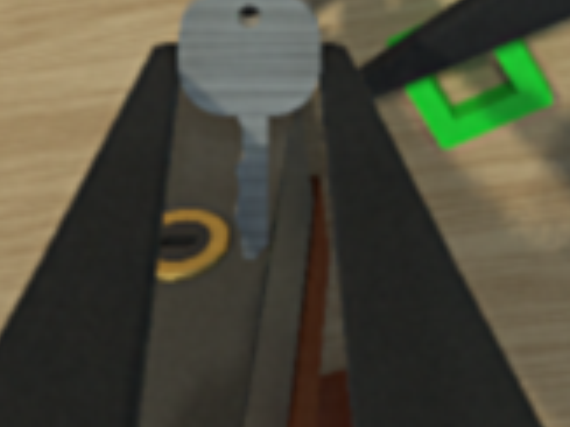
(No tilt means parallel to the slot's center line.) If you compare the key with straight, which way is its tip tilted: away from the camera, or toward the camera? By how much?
Away from the camera, 2 degrees
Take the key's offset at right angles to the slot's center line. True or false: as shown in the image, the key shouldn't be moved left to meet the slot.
False
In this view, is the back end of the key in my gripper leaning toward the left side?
No
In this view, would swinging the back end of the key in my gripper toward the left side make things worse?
No
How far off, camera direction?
11 mm too close to the camera.
